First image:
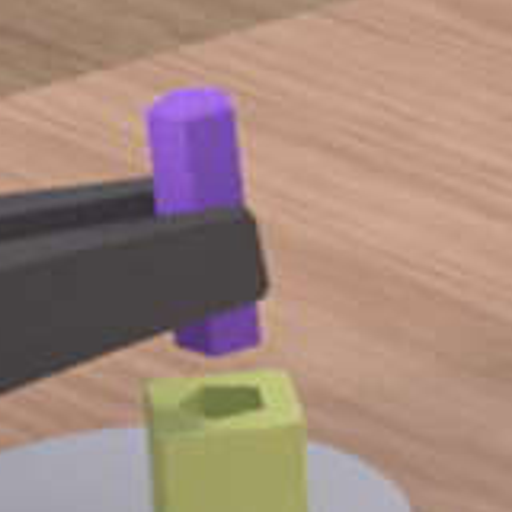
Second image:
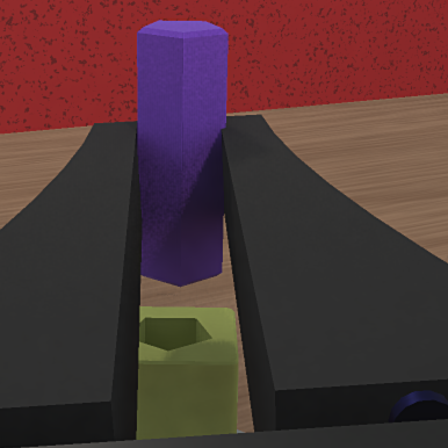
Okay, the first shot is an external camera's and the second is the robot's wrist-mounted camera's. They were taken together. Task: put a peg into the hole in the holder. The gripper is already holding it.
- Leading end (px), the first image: (220, 342)
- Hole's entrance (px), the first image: (223, 401)
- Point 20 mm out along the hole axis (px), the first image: (216, 282)
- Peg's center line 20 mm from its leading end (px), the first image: (206, 223)
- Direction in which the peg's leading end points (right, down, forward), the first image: [0.06, 0.91, 0.42]
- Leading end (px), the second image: (179, 271)
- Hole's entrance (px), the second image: (169, 332)
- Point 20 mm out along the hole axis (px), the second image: (170, 215)
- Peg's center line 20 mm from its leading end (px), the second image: (181, 153)
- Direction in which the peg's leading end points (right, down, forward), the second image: [-0.02, 0.96, 0.28]
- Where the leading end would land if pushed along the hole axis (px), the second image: (178, 332)
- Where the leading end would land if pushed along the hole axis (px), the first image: (224, 405)

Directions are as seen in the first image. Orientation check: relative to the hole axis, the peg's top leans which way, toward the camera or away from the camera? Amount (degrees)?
0°

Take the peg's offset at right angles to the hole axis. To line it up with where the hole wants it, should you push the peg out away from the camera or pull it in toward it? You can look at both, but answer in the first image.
Push out

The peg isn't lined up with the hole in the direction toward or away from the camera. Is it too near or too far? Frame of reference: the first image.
Too near
